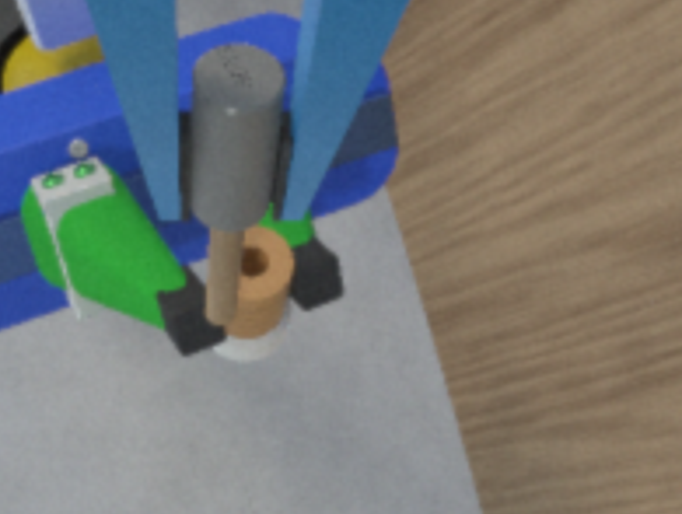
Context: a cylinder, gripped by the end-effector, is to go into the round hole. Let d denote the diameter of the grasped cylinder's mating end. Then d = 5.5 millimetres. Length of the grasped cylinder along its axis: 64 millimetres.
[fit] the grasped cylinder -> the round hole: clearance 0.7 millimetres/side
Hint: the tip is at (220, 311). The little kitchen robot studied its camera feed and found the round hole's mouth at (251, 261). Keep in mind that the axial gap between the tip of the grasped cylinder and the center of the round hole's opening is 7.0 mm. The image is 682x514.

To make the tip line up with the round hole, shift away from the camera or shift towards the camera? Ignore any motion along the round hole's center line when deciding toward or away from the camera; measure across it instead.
Away

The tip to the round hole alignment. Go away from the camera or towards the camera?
Away

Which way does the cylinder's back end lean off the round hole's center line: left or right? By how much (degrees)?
0°

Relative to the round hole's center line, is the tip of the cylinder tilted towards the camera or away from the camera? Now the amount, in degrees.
3° towards

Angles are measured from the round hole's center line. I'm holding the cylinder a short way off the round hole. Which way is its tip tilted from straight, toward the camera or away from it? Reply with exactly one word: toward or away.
toward
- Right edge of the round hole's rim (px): (269, 263)
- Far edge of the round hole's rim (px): (253, 245)
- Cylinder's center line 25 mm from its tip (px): (226, 236)
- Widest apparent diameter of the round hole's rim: 36 px
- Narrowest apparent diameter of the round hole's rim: 31 px
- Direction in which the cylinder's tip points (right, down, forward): [-0.01, 0.56, 0.83]
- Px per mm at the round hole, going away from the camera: 4.6
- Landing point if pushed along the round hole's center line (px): (219, 327)
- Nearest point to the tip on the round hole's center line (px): (253, 243)
